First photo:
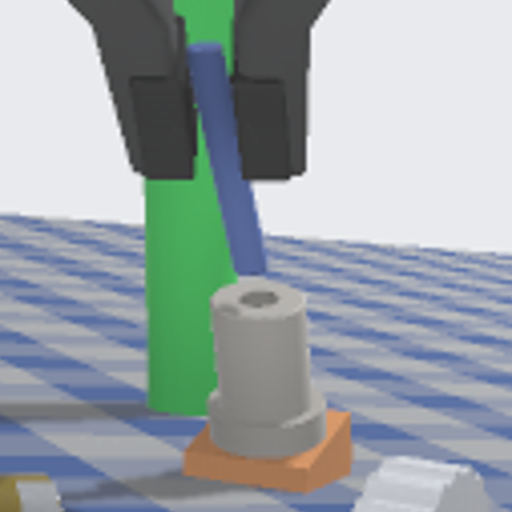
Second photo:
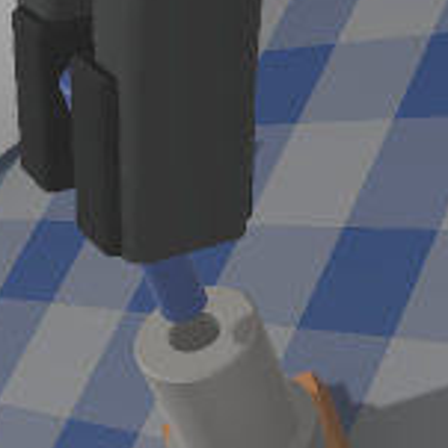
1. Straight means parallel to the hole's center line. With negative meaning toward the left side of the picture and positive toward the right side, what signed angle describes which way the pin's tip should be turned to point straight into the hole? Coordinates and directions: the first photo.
-7°
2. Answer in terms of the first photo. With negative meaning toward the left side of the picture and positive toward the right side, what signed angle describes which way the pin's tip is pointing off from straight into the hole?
+7°
